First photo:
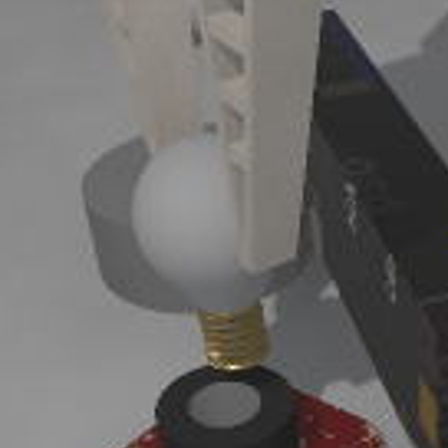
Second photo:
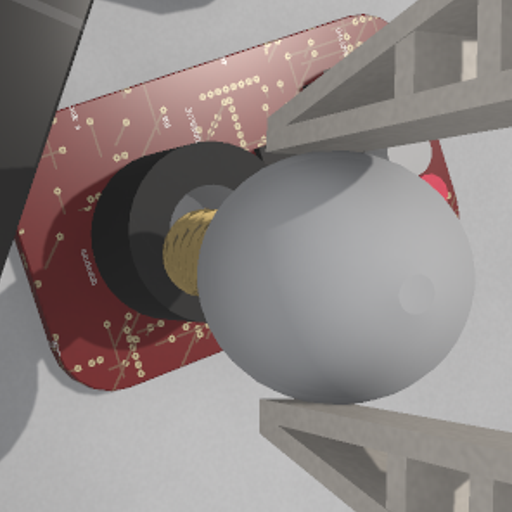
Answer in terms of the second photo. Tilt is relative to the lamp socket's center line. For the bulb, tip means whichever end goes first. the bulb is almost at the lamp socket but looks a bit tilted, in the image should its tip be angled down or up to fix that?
its tip should be angled down.
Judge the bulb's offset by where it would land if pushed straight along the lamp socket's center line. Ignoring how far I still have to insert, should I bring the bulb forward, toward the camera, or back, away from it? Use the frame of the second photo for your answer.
I should bring it back.
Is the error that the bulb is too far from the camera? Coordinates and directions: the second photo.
No
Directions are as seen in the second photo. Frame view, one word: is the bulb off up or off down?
down
